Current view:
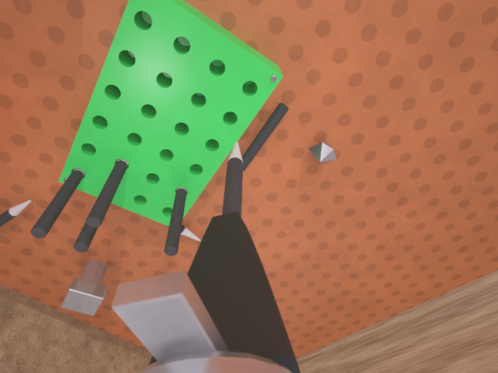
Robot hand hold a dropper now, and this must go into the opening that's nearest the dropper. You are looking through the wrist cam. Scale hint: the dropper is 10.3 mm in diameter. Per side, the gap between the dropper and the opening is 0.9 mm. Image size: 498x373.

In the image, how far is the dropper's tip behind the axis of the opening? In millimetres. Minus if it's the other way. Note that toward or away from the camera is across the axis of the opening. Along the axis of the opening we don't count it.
0.9

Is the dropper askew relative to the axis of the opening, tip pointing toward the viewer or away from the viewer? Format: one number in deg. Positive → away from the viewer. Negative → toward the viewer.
-1

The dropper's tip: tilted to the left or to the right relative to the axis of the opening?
Right

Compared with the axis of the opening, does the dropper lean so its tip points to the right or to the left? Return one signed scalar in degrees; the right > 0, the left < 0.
4

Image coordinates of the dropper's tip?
[236, 143]

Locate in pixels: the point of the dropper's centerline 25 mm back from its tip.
[235, 161]

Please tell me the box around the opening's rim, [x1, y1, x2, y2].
[222, 111, 237, 125]

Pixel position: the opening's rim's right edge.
[237, 118]

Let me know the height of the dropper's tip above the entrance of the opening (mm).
42.0

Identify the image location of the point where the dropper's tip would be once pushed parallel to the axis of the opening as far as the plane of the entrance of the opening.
[234, 119]
